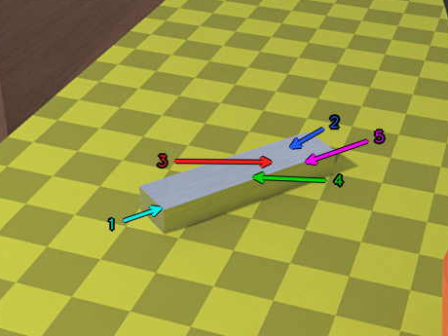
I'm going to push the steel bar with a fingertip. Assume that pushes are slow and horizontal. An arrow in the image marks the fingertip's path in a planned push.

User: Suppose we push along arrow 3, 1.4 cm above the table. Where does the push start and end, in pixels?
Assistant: From (176, 161) to (269, 162)

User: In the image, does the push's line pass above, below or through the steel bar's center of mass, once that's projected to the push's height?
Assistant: Above it

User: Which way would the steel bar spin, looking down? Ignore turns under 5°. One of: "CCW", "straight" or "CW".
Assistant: CW
